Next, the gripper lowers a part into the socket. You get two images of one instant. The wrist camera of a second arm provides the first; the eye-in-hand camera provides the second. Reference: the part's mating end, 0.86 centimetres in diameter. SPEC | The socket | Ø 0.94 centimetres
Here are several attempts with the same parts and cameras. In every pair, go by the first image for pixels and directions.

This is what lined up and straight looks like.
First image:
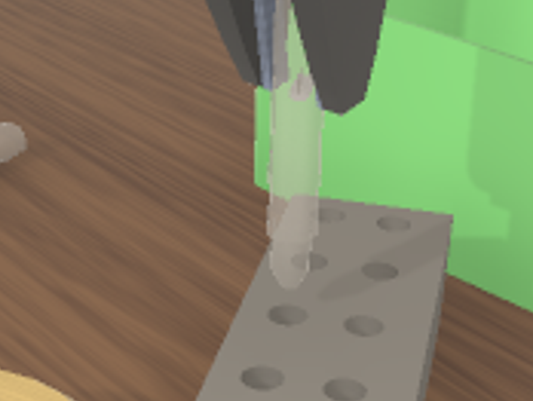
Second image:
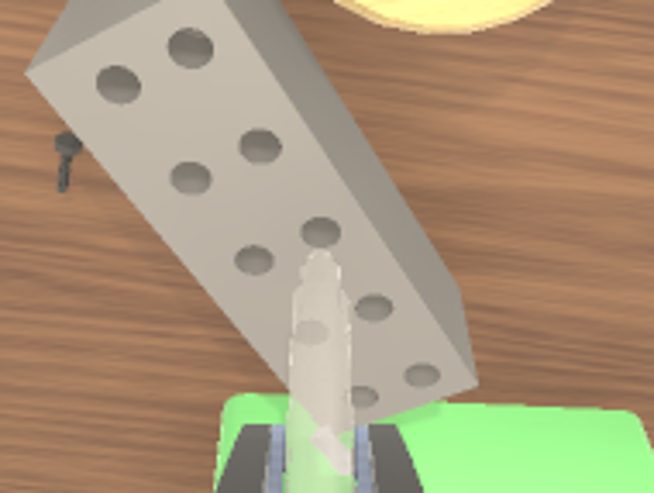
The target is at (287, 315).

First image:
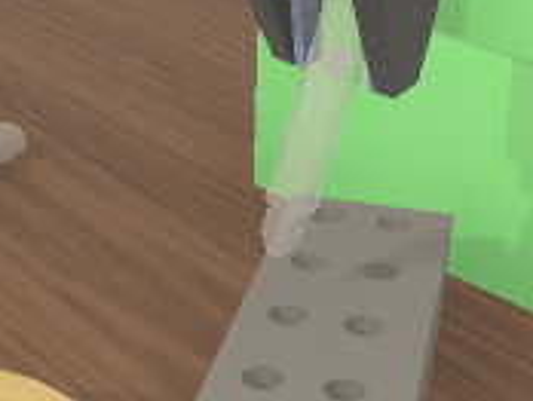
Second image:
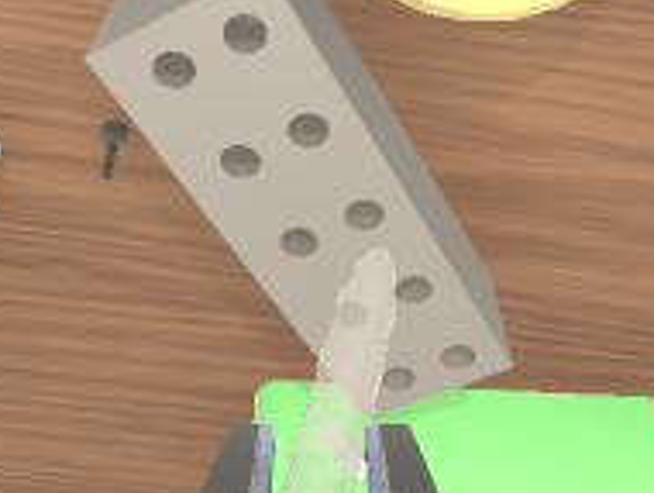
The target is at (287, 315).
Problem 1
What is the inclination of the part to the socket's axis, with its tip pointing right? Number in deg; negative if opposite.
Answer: -13
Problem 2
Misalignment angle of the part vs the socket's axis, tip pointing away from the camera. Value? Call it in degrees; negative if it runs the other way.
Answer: 6
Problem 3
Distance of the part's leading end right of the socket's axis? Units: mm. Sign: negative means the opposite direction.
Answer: -3.5
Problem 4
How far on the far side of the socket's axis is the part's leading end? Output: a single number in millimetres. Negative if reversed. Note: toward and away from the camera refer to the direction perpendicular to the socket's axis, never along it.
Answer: -0.2

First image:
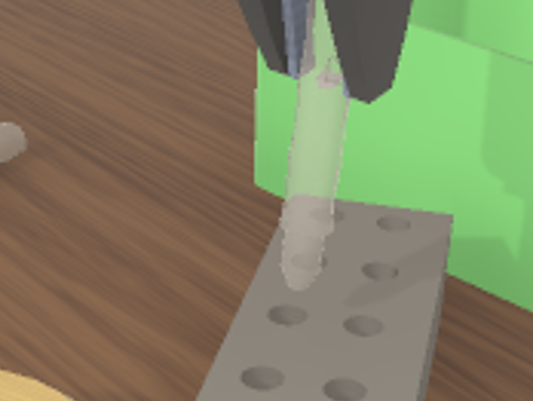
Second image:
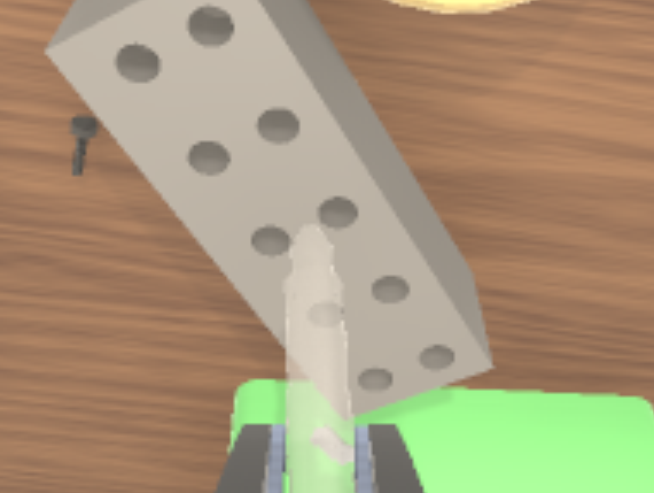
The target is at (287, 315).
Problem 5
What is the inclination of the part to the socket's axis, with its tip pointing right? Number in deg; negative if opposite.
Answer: -5
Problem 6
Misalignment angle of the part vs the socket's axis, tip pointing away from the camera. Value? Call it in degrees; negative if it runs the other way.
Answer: -10
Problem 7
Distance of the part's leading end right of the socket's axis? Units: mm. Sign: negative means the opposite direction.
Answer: 1.9
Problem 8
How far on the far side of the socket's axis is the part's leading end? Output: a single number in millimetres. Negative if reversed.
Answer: -7.6

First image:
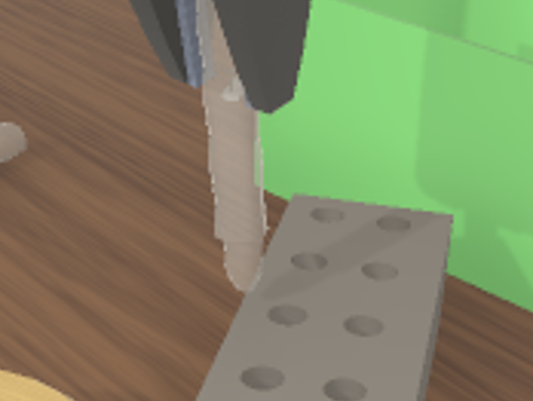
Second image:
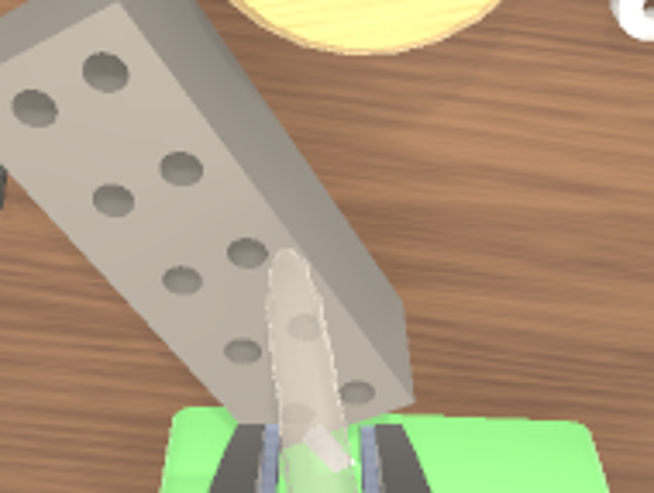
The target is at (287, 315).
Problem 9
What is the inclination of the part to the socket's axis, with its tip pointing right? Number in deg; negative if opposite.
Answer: 6
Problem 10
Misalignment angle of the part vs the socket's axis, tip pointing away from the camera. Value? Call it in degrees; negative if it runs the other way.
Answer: -5
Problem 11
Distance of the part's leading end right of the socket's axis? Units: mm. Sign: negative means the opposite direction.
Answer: -9.9
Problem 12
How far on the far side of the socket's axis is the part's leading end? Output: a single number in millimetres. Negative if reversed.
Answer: 2.6

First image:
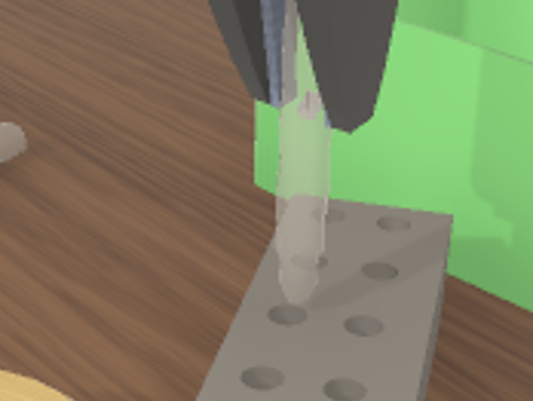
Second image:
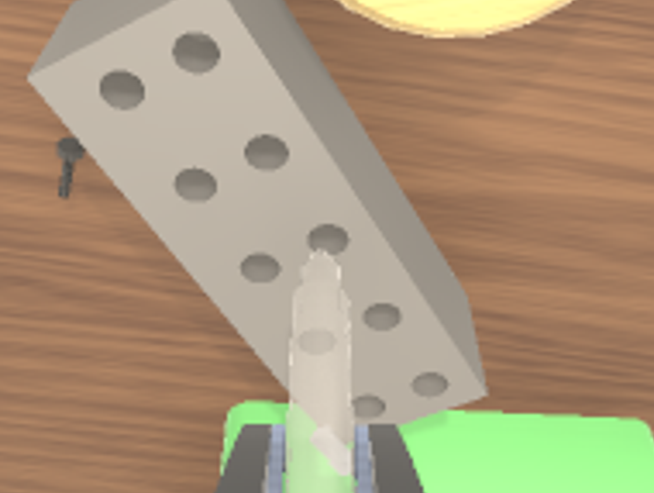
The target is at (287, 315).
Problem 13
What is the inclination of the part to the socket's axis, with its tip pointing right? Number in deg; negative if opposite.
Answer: 0
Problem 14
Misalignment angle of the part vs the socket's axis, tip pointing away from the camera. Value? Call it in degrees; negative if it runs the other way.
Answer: 0
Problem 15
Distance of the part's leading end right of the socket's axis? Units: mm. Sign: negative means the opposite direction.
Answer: 1.9
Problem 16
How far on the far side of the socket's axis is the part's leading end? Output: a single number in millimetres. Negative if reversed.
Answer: -0.3
